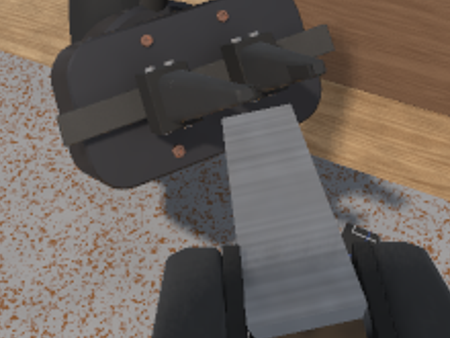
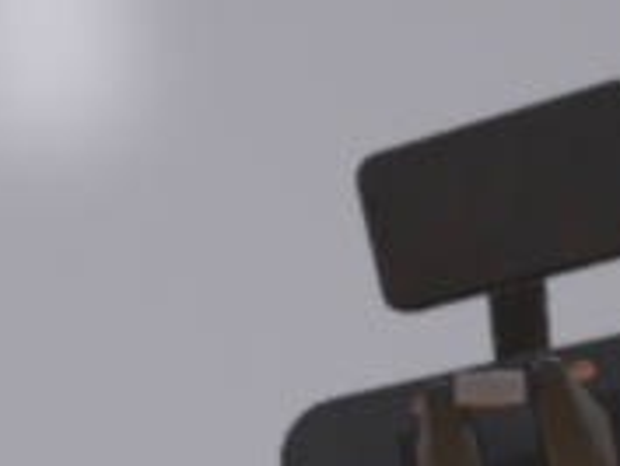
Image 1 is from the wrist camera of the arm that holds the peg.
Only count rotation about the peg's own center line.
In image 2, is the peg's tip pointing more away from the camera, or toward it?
Toward
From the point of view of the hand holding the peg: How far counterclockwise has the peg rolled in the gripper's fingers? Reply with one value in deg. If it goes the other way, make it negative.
11
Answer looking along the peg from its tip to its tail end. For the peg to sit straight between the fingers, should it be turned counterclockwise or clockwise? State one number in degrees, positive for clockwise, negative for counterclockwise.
-11
